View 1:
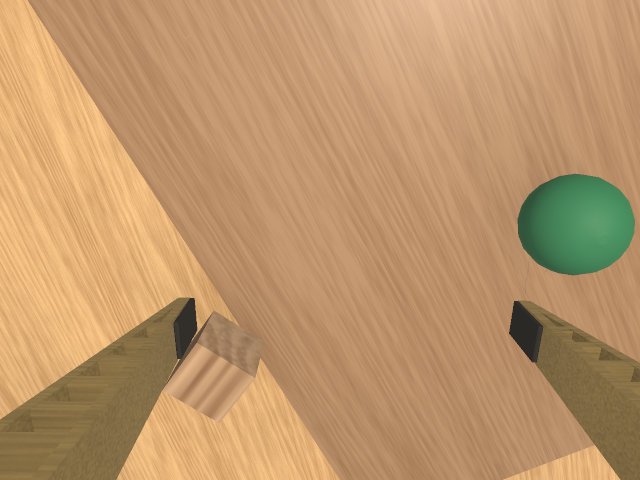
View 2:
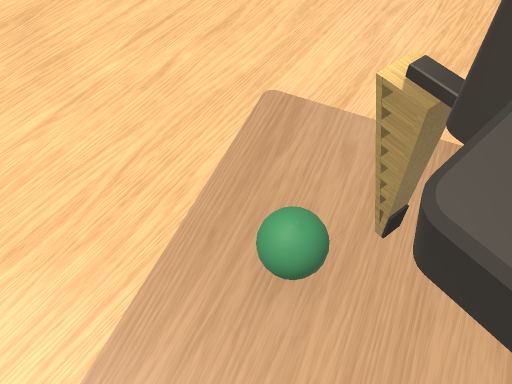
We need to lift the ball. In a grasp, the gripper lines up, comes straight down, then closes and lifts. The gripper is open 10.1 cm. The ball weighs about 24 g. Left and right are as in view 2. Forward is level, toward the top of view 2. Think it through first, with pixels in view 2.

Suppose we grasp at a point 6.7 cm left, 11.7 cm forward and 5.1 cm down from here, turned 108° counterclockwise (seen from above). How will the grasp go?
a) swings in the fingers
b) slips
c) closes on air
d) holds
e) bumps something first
Open fingertips: [255, 225] and [335, 125]
Their height above the table: 2.4 cm
Way in: a finger hits the ball at [263, 223].
Answer: e
